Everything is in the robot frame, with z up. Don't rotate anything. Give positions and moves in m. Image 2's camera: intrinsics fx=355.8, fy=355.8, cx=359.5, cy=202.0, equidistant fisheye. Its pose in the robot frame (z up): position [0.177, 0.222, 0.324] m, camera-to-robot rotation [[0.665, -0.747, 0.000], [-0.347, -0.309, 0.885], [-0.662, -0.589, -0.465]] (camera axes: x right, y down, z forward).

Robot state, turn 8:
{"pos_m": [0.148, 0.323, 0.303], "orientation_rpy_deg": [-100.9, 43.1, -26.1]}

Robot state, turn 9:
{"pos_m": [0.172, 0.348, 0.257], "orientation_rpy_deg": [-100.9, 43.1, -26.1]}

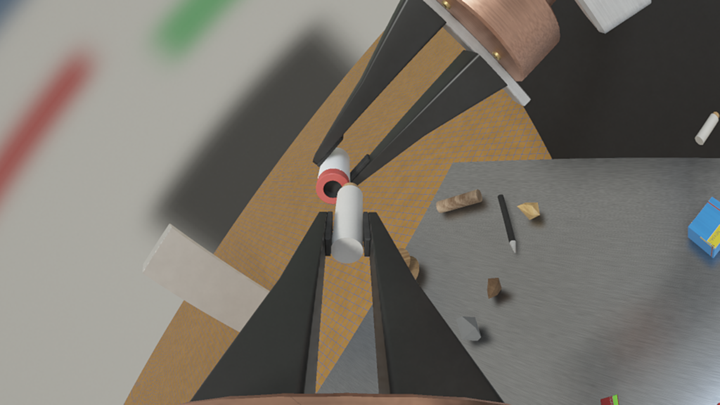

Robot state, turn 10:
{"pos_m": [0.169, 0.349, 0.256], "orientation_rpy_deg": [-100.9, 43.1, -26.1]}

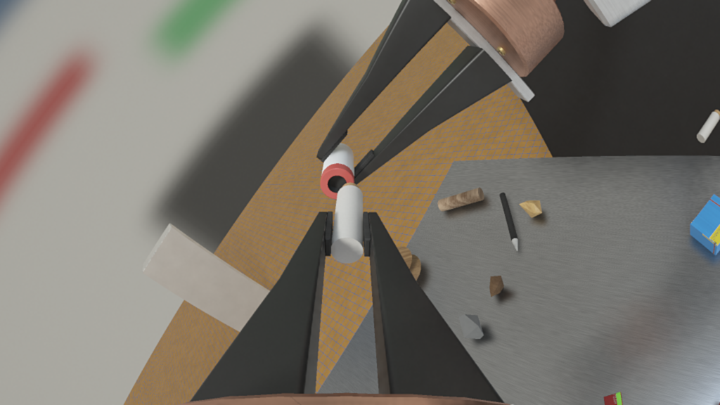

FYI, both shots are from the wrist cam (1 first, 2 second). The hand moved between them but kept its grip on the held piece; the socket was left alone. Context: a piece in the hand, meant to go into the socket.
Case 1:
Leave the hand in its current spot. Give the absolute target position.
[0.169, 0.349, 0.256]
